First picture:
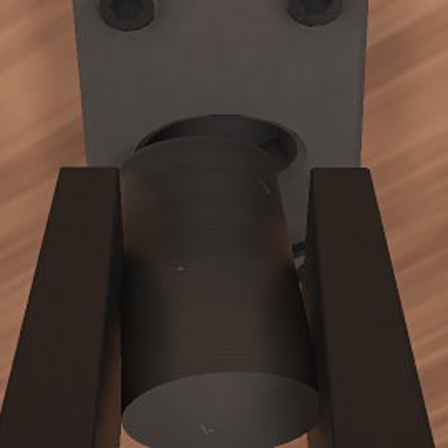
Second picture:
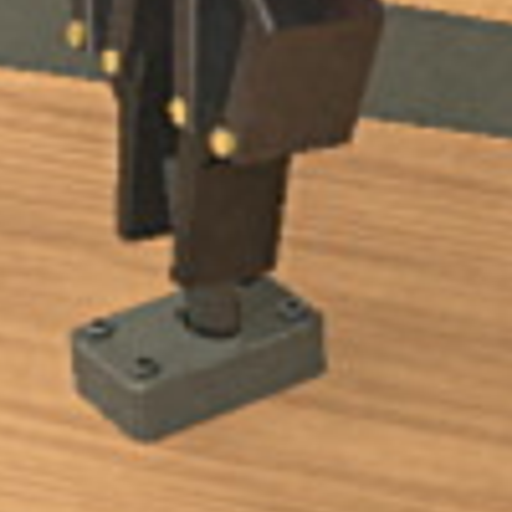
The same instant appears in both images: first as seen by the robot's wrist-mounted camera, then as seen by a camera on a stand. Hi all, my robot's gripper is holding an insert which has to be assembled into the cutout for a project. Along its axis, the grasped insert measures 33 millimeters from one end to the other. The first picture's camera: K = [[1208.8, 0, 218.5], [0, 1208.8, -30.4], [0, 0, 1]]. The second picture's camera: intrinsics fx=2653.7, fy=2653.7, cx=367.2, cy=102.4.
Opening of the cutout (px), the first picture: [220, 157]
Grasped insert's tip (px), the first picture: [196, 172]
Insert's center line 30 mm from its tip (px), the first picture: [221, 388]
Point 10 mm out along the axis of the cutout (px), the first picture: [223, 220]
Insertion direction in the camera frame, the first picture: [-0.02, -0.48, 0.88]
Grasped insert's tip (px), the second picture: [214, 315]
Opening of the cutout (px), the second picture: [208, 319]
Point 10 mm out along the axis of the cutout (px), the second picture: [204, 276]
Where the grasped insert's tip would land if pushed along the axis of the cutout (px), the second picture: [215, 324]
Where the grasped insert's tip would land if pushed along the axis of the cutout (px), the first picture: [196, 158]
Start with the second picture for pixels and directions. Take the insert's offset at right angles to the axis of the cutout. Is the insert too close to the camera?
Yes.
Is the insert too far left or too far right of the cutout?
right
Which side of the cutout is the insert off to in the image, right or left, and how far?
Right, 1.3 mm
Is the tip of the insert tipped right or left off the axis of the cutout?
Right
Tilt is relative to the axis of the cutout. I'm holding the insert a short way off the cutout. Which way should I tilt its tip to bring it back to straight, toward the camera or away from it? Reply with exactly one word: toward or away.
away
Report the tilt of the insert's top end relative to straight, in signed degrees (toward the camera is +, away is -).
-2°
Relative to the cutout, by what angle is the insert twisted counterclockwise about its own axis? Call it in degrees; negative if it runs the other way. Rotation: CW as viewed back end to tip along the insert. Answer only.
-1
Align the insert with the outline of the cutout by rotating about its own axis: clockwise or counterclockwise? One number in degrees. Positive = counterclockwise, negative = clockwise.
1
